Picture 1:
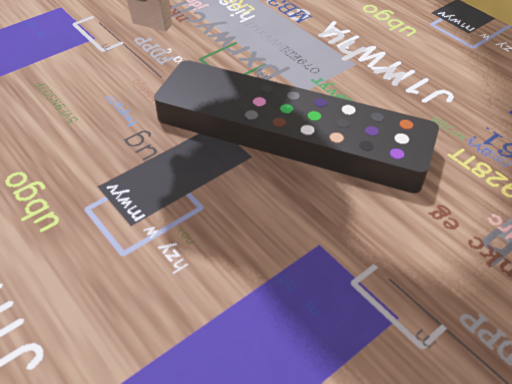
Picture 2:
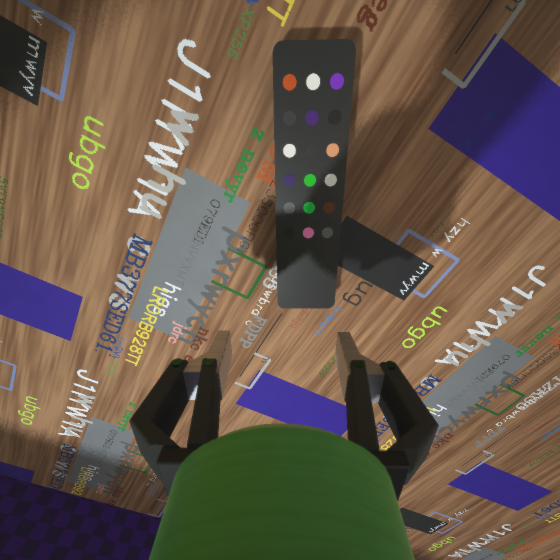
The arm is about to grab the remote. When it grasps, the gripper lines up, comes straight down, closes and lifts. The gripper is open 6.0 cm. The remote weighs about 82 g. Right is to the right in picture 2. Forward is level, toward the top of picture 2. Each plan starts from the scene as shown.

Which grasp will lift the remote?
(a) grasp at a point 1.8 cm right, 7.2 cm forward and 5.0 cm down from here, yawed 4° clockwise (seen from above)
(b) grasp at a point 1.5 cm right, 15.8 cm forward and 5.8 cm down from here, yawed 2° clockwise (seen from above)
(a)
